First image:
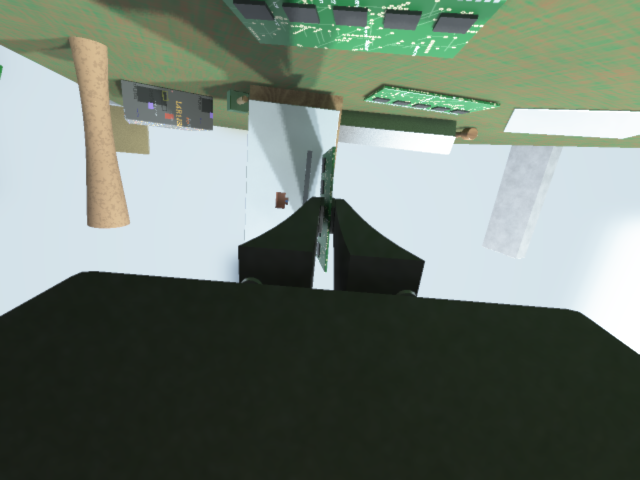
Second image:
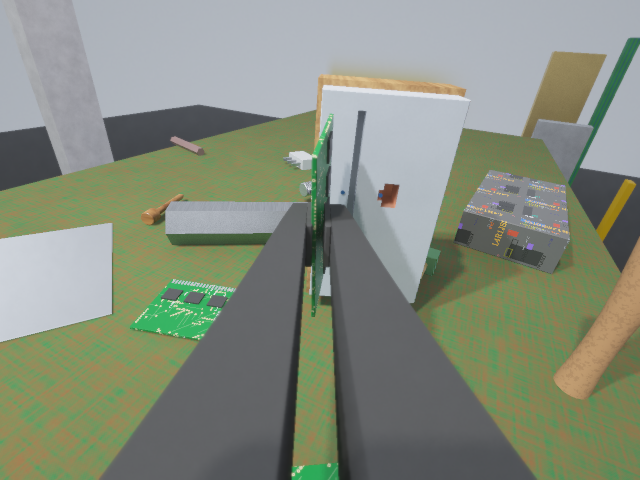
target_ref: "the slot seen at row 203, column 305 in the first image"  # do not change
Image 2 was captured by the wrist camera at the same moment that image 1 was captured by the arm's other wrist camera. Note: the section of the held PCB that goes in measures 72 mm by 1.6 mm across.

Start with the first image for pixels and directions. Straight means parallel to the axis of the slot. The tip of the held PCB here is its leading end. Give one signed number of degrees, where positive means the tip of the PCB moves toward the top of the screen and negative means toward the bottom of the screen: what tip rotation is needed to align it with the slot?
6.8
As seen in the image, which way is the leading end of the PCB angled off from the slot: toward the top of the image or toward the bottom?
bottom
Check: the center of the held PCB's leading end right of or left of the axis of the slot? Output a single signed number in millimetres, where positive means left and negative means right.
-11.0
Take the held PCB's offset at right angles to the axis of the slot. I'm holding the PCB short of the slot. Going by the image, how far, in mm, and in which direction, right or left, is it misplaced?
11.0 mm, right
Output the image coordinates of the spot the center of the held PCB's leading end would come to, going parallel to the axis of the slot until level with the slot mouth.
(319, 205)
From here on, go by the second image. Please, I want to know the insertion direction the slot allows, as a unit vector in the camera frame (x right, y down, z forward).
[0.05, -0.50, 0.86]
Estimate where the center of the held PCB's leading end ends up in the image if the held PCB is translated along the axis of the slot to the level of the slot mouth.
(328, 189)
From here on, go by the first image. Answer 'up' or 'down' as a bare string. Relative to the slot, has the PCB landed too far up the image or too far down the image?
down
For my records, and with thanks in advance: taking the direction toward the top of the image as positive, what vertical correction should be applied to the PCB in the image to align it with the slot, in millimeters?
+2.0 mm
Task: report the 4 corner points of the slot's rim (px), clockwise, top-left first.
(307, 150), (312, 150), (302, 250), (298, 249)
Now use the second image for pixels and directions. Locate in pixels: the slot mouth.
(352, 192)
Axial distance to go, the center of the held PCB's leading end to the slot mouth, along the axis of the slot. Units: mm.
5.7 mm
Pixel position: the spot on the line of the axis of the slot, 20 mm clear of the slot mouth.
(353, 210)
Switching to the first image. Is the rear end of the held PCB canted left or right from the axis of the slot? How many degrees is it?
6.0° right
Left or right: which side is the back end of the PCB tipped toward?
Right
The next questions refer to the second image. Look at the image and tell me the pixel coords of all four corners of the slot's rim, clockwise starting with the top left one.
(358, 110), (366, 110), (347, 257), (340, 257)
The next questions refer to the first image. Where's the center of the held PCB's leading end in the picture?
(320, 207)
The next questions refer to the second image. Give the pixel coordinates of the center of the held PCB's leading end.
(328, 194)
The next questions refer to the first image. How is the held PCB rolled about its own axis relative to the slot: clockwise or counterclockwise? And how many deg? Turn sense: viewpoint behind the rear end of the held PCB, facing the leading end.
2.0° counterclockwise
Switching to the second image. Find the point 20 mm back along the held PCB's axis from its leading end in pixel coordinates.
(322, 217)
